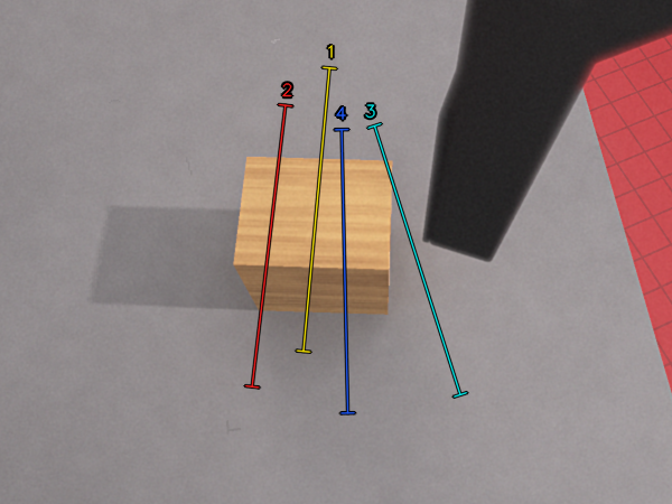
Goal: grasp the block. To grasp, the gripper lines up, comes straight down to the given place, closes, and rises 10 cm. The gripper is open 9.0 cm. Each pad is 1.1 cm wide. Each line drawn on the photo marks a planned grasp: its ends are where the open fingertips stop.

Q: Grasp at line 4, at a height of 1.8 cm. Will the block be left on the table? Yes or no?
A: No
